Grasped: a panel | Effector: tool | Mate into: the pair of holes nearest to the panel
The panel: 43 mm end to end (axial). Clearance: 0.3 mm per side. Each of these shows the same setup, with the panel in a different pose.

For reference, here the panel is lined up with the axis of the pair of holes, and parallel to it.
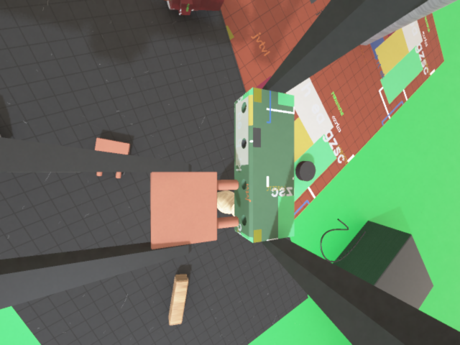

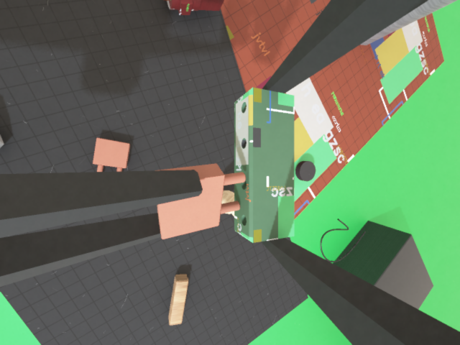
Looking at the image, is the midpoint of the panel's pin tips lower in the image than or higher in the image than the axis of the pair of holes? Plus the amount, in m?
0.006 m higher
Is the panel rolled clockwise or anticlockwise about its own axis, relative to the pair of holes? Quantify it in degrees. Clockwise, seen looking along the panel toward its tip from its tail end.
32.6° clockwise
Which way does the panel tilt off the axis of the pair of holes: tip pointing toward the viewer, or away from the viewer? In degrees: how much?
1.3° toward

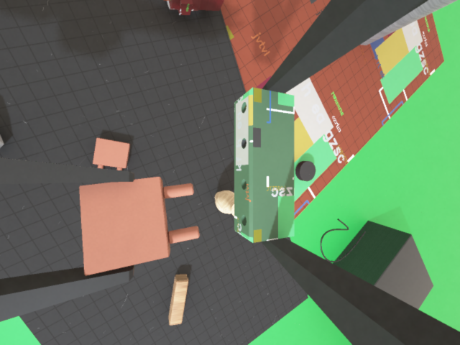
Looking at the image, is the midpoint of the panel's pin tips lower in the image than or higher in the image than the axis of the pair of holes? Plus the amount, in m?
0.002 m lower
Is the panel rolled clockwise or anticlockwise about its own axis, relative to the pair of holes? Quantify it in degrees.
9.5° anticlockwise
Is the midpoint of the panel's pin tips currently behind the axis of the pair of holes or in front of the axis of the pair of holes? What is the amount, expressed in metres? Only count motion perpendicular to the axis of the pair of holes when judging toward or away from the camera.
0.006 m in front
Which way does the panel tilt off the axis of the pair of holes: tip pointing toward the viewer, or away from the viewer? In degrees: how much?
8.3° toward

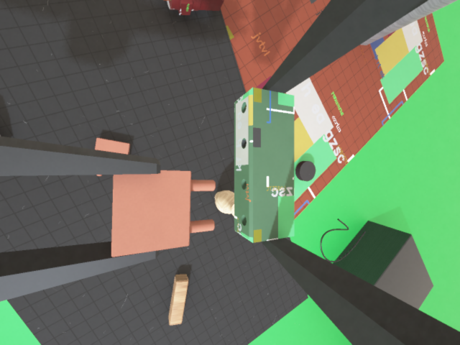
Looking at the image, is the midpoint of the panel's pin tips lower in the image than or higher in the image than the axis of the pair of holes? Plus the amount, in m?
0.000 m
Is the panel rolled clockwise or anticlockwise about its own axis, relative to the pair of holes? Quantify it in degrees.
0.0°
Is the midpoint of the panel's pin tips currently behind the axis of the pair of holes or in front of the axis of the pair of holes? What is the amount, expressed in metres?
0.002 m in front
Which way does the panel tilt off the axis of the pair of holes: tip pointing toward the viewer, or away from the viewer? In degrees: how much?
4.1° away

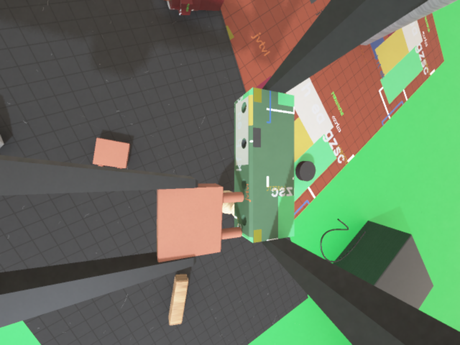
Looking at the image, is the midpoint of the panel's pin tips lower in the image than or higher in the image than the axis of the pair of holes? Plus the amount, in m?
0.006 m lower
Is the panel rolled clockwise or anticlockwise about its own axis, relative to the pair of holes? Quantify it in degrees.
6.1° clockwise
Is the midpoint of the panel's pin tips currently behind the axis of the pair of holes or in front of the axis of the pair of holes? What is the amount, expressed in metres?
0.002 m behind
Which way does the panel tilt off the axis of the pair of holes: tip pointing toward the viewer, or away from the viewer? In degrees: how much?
0.3° away

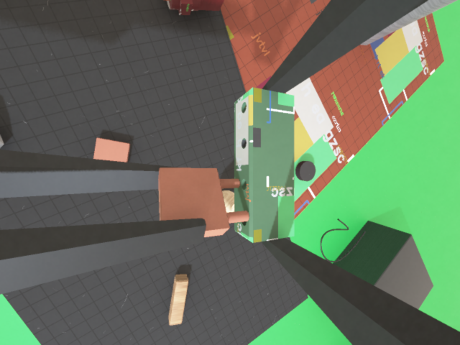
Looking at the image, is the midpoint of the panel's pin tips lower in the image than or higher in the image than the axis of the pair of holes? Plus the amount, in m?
0.002 m higher
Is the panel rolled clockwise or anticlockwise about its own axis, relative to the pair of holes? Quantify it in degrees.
32.6° anticlockwise
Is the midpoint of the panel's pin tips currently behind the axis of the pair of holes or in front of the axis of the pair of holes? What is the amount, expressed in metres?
0.001 m behind
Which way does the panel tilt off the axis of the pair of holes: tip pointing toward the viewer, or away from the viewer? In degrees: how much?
0.0°

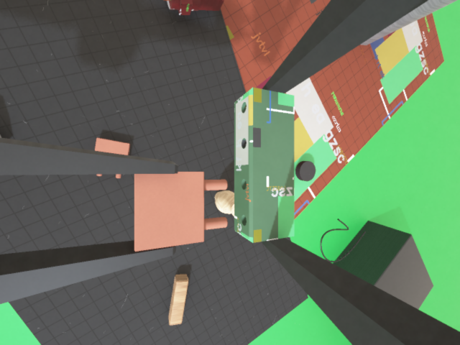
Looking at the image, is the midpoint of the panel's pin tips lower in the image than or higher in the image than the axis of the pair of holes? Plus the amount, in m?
0.000 m
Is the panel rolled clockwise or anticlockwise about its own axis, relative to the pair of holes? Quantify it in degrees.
0.0°
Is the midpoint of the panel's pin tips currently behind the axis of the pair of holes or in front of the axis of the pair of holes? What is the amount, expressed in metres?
0.000 m
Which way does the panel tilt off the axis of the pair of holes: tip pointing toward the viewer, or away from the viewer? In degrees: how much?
0.1° away
